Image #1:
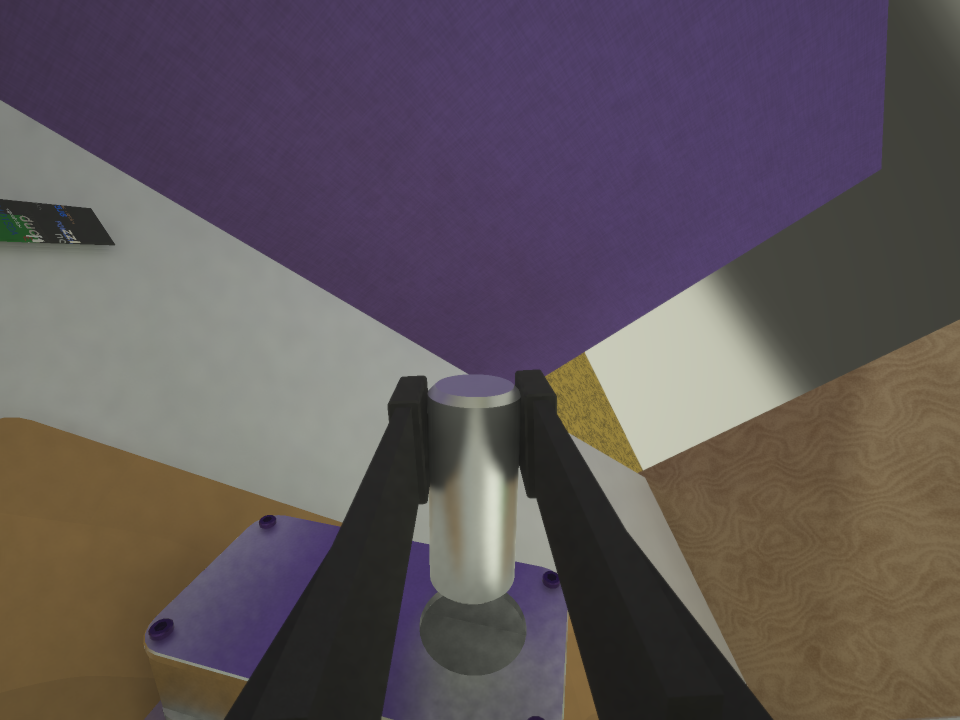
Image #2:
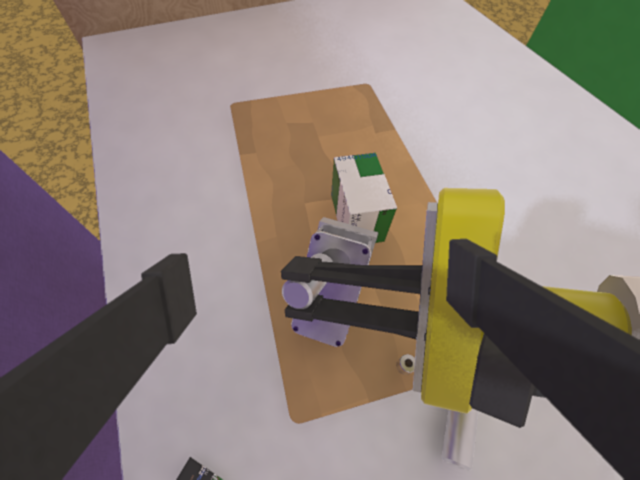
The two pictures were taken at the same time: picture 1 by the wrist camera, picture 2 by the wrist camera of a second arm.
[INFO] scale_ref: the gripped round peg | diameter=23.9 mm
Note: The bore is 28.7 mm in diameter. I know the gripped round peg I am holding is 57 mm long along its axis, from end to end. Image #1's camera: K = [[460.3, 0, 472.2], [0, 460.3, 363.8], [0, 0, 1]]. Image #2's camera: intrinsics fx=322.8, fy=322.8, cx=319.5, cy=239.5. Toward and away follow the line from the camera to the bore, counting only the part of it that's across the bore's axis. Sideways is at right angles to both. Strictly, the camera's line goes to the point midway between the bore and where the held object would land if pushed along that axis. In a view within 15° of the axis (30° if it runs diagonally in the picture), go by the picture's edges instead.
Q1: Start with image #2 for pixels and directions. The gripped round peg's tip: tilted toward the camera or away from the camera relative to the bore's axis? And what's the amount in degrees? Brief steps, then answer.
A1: Tip at x=322, y=265
50 mm back along its center line: x=299, y=290
If it were straight, that would be at x=306, y=290
The difference has a component of 4.1 px away from the camera
At about 1.2 px/mm, that's 4.1 / 1.2 = 3.4 mm
Its rear end leans asin(3.4 / 50) = 4° that way, so its tip points toward the camera
Final answer: toward, 4°
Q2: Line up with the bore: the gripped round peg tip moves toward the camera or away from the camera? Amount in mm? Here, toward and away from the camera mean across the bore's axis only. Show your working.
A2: Image #2: tip at x=322, y=265, bore at x=334, y=263
Image #1: tip at x=472, y=578, bore at x=473, y=623
Let g be the gap along the axis, d the offset away from image #2's camera, and s the offset to the right in image #2
s ≈ -8.4 mm
In image #2 it looks 6.5 mm out along the axis: 0.4 g + 0.92 d + 0.03 s = 6.5
In image #1 it looks 11.1 mm out along the axis: 0.65 g + 0.32 d - 0.69 s = 11.1
Solving: g = 5.8 mm, d = 4.8 mm
Final answer: toward, 4.8 mm
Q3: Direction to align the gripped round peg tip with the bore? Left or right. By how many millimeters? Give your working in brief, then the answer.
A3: Tip at x=322, y=265, bore at x=334, y=263
Gap along the axis ≈ 5.8 mm
Pushed straight in, it lands at x=323, y=263
Its miss has a component of 9.6 px left
Scale that way ≈ 1.14 px/mm
Offset = 9.6 / 1.14 = 8.4 mm
Final answer: right, 8.4 mm
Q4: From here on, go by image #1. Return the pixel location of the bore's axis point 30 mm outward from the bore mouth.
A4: x=477, y=532
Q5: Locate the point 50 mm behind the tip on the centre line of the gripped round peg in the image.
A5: x=474, y=412
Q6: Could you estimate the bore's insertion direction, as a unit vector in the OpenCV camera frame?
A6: [-0.03, 0.94, 0.35]
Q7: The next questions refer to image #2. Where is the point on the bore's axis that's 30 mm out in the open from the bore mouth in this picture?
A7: x=327, y=277
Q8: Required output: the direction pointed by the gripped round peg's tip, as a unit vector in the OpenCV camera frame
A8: [0.33, -0.30, 0.90]
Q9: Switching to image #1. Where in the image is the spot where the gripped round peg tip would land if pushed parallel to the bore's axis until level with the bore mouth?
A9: x=471, y=593
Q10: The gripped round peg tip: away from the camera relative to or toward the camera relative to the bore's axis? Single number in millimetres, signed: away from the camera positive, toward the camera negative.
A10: 9.7
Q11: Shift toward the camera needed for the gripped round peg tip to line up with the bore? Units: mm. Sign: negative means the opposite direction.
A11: 9.7
